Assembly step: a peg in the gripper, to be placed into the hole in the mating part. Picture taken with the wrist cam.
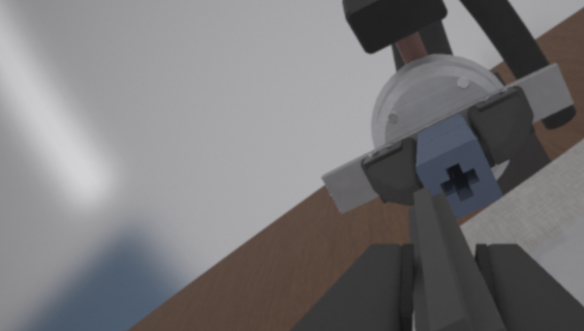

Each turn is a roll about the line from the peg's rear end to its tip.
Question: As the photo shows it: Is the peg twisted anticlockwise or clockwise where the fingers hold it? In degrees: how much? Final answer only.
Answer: 27° anticlockwise
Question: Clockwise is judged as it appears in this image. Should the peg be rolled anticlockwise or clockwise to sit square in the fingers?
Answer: Clockwise
